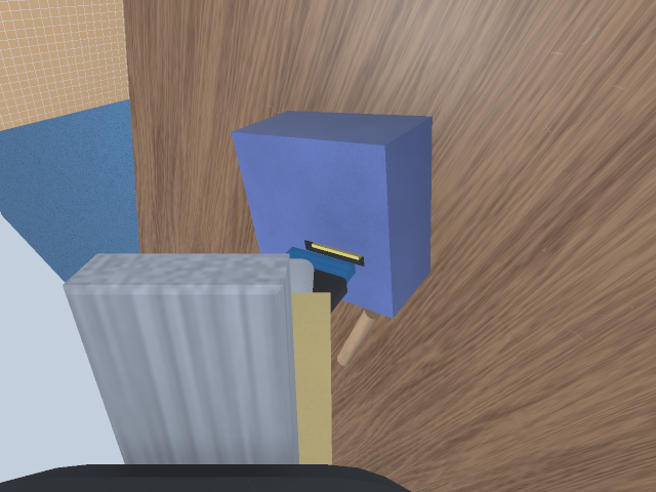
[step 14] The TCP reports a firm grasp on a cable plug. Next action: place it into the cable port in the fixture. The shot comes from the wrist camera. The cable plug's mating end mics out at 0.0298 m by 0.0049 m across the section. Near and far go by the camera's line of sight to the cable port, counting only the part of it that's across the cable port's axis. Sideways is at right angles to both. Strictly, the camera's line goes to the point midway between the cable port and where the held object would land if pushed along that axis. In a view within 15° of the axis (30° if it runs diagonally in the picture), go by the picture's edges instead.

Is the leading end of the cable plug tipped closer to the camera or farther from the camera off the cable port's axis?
farther
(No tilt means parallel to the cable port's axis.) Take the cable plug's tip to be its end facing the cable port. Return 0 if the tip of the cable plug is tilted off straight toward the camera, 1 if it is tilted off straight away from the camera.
1
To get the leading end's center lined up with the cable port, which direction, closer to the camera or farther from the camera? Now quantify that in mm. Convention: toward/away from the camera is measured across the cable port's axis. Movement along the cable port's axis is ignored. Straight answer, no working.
closer, 1.2 mm
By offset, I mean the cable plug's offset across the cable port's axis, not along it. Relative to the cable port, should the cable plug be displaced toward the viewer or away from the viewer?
Toward the viewer
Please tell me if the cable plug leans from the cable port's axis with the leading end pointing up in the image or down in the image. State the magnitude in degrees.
up, 5.1 deg
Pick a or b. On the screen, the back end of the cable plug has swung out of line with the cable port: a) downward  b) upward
a
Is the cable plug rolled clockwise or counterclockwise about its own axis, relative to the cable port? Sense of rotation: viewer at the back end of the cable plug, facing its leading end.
clockwise
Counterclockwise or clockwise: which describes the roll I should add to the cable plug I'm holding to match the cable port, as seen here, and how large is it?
Counterclockwise, 3.7°.
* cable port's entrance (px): (333, 252)
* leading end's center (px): (322, 259)
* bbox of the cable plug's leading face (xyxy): [292, 246, 355, 273]
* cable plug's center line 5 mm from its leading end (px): (316, 266)
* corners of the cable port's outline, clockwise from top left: (304, 239), (363, 255), (364, 266), (305, 249)
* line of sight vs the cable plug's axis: 48.1 deg
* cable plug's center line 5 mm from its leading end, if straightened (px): (315, 265)
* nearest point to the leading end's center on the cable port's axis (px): (325, 259)
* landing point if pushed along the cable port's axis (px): (330, 252)
